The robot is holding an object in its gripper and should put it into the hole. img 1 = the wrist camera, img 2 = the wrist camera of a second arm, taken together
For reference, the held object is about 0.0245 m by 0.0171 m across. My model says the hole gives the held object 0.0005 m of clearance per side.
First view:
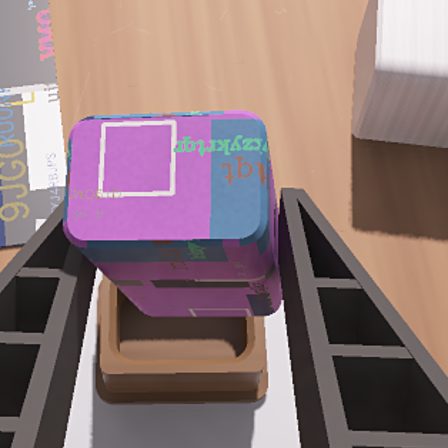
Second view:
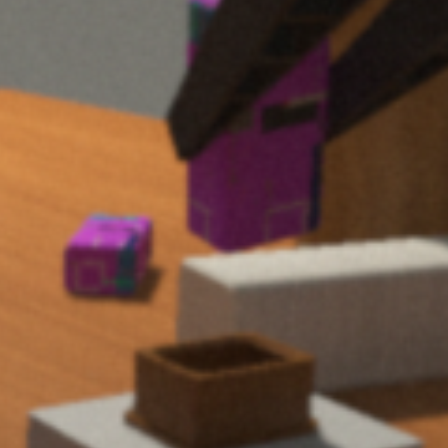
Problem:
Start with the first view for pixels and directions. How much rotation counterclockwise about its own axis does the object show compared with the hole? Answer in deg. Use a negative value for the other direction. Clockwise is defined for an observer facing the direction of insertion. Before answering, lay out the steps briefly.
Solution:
Across its tip, its midline runs from (142, 267) to (277, 266)
Matched to the hole, that would run from (142, 271) to (277, 263)
So it's rolled about 3° clockwise
=> -3

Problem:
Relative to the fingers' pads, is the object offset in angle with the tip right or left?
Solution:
right

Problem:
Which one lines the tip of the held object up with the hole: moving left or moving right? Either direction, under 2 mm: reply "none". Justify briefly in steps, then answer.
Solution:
Tip at (209, 267), hole at (181, 312)
Gap along the axis ≈ 26.3 mm
Pushed straight in, it lands at (204, 317)
Its miss has a component of 23.9 px right
Scale that way ≈ 5.12 px/mm
Offset = 23.9 / 5.12 = 4.7 mm
=> left

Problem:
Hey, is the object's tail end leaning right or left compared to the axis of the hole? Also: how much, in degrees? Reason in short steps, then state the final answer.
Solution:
Tip at (209, 267)
30 mm back along its center line: (184, 218)
If it were straight, that would be at (216, 187)
The difference has a component of 30.1 px left
At about 7.21 px/mm, that's 30.1 / 7.21 = 4.2 mm
Its tail end leans asin(4.2 / 30) = 8° that way, so its tip points right
=> left, 8°

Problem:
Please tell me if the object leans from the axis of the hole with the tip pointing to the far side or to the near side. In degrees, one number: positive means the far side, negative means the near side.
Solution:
9

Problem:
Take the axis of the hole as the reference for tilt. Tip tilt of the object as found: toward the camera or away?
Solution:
As found, the tip is tilted 9° away from the camera.

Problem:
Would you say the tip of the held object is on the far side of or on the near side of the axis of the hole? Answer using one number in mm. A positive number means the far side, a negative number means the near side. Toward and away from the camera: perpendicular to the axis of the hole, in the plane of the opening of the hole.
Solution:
-0.7
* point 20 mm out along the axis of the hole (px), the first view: (181, 275)
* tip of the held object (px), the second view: (253, 229)
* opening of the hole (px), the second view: (224, 353)
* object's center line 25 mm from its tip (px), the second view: (256, 112)
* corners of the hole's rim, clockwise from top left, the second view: (151, 350), (247, 335), (299, 356), (199, 373)
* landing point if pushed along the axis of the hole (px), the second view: (245, 352)

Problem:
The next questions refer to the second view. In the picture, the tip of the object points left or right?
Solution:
right

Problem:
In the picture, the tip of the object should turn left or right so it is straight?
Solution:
left

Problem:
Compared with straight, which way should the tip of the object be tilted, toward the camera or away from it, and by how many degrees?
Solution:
Toward the camera, 12°

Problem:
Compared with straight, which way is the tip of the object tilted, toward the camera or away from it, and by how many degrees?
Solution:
Away from the camera, 12°
